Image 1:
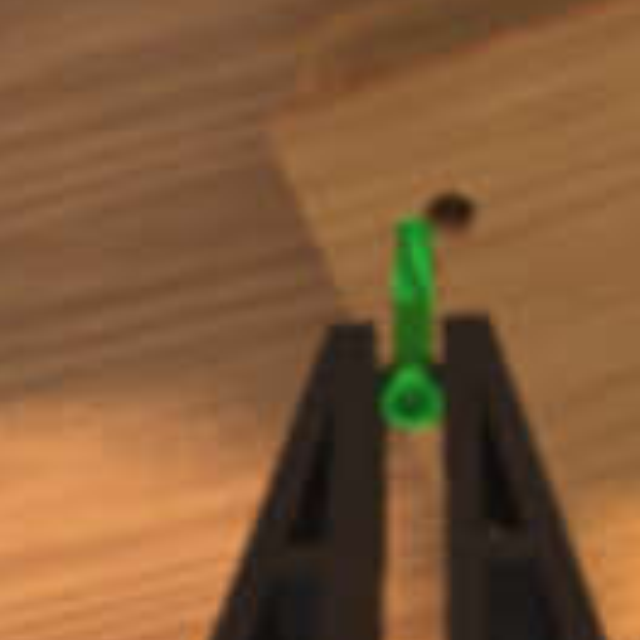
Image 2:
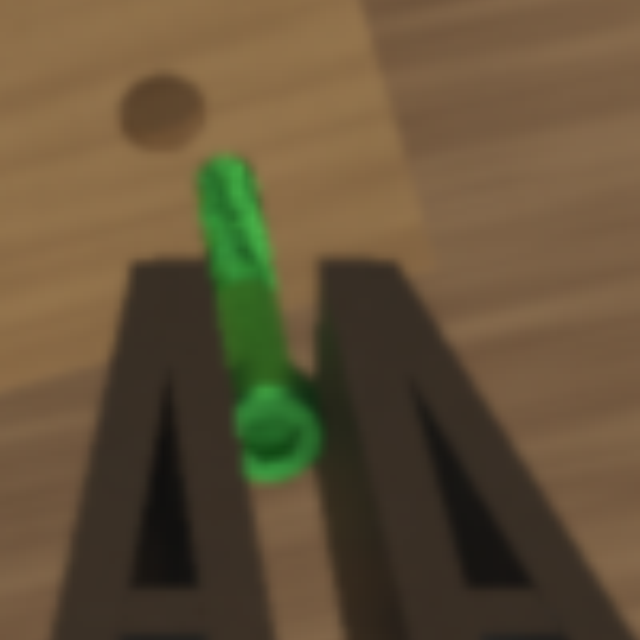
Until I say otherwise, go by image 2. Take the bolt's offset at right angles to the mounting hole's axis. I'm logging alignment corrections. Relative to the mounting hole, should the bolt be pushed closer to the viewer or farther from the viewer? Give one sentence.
It should be pushed closer to the viewer.
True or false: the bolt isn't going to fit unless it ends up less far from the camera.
True
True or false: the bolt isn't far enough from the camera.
False
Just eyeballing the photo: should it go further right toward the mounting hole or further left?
It should go further left.
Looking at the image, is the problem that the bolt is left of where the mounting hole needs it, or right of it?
It's right of it.
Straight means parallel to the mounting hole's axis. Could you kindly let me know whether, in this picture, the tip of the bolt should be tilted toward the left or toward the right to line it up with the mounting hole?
The tip should be tilted toward the left.
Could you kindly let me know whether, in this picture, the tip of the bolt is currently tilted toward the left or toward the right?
The tip is tilted toward the right.
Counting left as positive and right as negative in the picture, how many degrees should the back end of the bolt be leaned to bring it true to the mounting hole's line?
-2°
